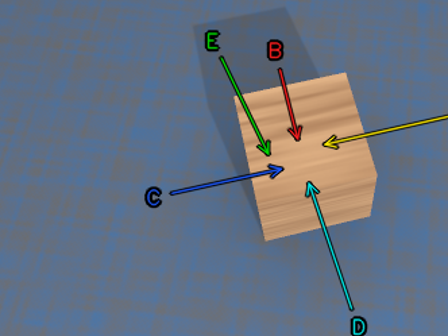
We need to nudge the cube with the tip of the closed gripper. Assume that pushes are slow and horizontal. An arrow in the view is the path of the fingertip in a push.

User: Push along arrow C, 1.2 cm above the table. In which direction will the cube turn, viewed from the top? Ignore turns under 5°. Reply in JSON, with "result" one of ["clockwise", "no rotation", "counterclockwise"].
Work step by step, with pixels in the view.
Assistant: The push goes from [171, 193] to [281, 169].
In the view, it goes mostly right.
The center of mass is at [304, 158]. Projected to the push's height, it's at [304, 165].
The push's line passes through the center of mass.
Pushing right, through the center of mass, slides it with almost no turn.
Answer: {"result": "no rotation"}
